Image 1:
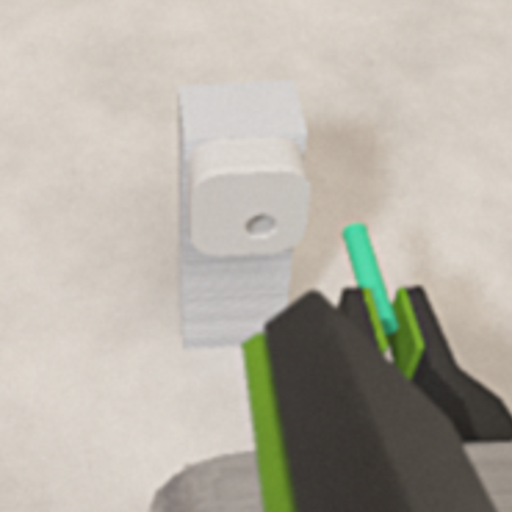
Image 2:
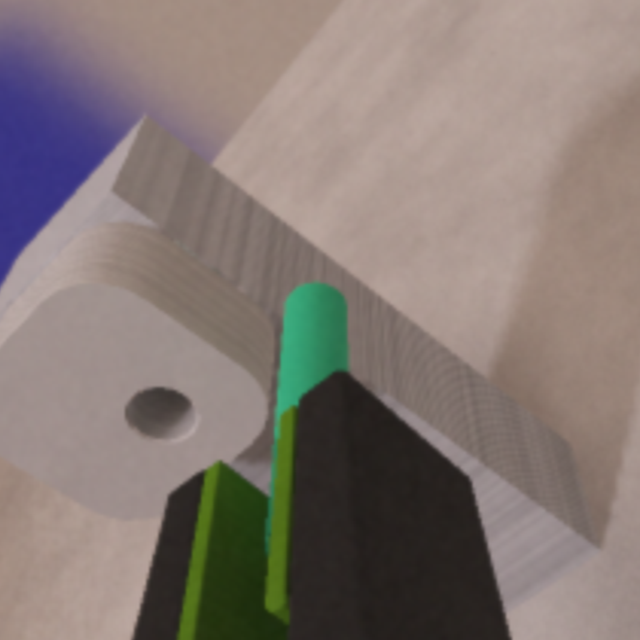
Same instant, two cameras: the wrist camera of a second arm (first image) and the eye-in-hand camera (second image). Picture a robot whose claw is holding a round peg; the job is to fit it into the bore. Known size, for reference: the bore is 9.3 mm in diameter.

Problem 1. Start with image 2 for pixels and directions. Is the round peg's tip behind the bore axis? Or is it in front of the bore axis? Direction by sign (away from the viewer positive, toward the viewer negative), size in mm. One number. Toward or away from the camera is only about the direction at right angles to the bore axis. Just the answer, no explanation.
-22.7
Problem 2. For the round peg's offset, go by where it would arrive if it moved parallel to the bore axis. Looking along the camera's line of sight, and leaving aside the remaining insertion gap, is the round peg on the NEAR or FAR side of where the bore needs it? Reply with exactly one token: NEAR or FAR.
NEAR
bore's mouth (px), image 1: (260, 226)
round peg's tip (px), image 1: (354, 231)
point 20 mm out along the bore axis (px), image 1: (270, 276)
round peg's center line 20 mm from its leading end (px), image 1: (369, 281)
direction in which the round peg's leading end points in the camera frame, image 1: [-0.08, -0.70, 0.71]
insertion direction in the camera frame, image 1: [-0.06, -0.70, 0.71]
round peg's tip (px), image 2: (316, 308)
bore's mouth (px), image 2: (162, 416)
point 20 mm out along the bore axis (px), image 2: (132, 534)
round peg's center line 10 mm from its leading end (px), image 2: (314, 359)
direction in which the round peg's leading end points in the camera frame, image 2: [0.00, -0.46, 0.89]
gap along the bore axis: 1.9 mm
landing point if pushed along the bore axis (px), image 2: (316, 299)
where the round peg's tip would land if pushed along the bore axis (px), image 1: (353, 227)
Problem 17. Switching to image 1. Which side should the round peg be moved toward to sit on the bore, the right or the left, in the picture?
left
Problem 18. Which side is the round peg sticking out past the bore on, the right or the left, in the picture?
right
